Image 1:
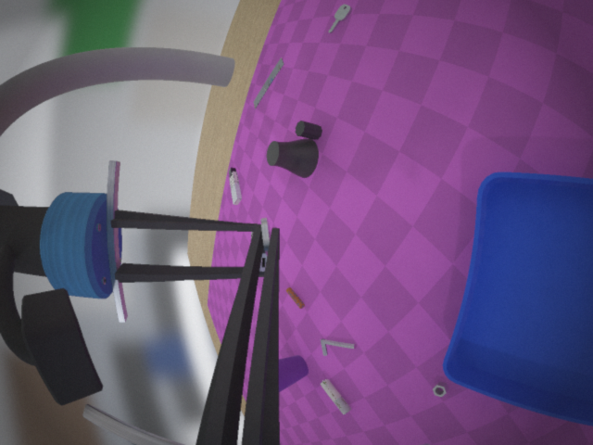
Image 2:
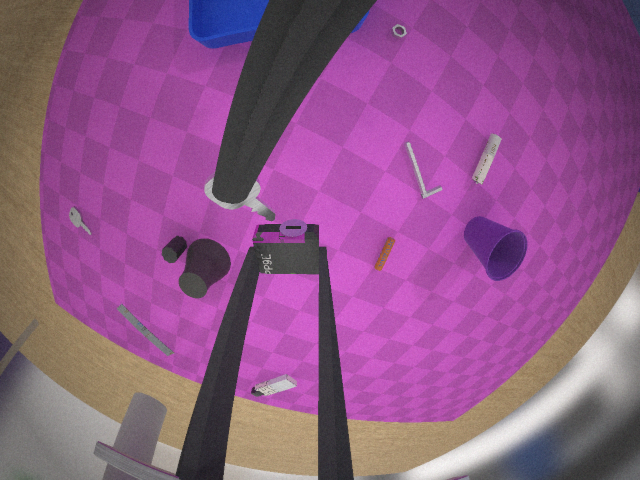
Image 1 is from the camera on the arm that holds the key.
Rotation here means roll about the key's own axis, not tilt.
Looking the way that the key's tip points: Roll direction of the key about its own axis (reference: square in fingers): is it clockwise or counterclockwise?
Counterclockwise
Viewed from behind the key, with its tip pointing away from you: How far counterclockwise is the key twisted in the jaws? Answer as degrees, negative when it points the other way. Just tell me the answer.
10
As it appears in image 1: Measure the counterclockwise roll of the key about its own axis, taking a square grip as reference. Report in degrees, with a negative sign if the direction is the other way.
10
